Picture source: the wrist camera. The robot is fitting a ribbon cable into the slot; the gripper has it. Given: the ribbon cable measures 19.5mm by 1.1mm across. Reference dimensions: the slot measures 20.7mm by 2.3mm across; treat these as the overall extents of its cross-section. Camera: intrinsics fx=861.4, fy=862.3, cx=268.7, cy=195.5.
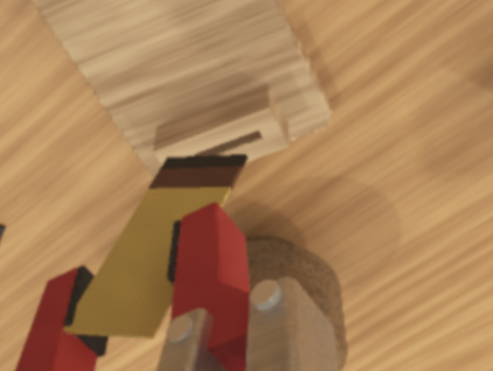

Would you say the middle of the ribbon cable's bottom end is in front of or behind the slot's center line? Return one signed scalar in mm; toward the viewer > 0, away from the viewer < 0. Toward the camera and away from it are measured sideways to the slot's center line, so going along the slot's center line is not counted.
13.9
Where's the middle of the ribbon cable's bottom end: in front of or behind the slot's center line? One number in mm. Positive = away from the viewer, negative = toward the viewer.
-13.9
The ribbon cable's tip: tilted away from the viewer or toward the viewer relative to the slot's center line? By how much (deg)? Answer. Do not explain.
toward, 7 degrees
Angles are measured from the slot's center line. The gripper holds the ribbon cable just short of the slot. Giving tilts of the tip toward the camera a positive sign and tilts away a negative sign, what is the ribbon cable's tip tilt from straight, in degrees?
+7°
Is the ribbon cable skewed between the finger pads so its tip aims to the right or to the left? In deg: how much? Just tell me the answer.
right, 20 degrees
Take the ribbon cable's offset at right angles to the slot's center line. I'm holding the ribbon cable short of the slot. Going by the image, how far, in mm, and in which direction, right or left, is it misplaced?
3.2 mm, left
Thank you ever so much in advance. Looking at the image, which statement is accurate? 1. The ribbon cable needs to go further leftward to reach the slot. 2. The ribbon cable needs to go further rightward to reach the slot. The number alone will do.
2
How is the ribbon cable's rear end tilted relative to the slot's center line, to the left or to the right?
left
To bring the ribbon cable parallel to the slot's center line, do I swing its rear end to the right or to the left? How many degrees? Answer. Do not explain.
right, 19 degrees
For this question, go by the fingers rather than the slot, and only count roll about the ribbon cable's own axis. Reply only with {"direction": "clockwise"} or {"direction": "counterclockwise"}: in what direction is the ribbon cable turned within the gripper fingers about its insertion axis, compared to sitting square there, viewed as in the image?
{"direction": "clockwise"}
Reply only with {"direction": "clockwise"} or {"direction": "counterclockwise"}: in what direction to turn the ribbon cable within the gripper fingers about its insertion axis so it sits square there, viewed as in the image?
{"direction": "counterclockwise"}
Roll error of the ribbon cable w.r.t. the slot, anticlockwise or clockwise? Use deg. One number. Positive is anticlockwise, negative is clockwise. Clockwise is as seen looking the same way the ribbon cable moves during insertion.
-6
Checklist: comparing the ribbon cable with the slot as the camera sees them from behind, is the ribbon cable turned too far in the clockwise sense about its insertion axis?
Yes
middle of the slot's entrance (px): (221, 149)
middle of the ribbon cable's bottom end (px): (206, 157)
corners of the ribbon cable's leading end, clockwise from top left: (167, 156), (246, 153), (248, 157), (169, 160)
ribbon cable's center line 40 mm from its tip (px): (125, 300)
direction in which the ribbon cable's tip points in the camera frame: [0.32, -0.68, 0.66]
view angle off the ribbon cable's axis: 48 degrees
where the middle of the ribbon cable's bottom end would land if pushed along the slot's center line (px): (210, 100)
